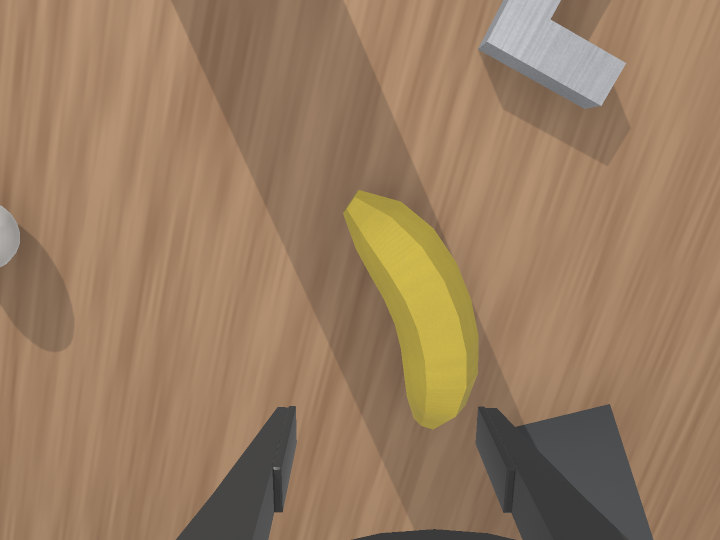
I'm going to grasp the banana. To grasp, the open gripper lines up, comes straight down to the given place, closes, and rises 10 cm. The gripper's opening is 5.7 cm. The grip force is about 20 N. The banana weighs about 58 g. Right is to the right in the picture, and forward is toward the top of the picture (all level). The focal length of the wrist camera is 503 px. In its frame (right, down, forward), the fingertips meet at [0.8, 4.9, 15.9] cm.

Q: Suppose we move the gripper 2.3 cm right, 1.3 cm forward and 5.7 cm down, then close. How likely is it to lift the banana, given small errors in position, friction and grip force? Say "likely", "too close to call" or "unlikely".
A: too close to call

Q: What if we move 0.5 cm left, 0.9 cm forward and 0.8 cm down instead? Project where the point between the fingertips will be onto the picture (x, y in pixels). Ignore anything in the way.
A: [369, 387]
